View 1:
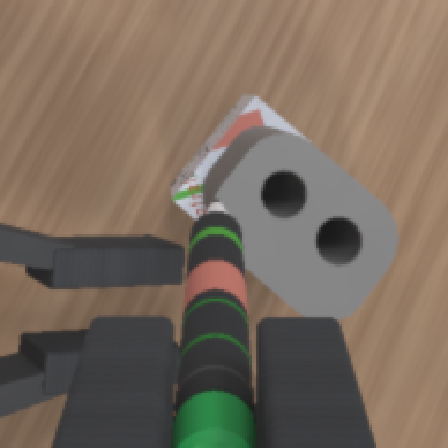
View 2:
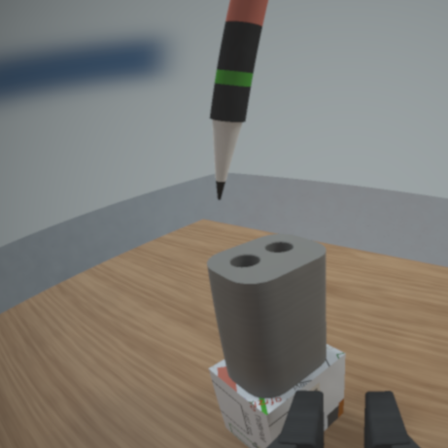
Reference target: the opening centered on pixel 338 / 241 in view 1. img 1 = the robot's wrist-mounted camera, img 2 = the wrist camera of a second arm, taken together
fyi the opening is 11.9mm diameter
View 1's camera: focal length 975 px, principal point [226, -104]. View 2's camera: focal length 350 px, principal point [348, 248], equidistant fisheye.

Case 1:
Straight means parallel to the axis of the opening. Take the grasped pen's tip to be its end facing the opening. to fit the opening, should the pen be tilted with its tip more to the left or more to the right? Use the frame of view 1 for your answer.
left
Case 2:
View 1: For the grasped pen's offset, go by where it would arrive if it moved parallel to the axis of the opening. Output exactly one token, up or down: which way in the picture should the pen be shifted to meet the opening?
down
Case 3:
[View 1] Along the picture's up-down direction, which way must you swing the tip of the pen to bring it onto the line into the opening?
Downward
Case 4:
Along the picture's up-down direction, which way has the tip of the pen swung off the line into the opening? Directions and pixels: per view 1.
Upward
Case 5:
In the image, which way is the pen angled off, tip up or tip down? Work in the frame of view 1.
Tip up
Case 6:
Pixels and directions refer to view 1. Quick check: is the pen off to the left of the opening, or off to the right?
It's off to the left.
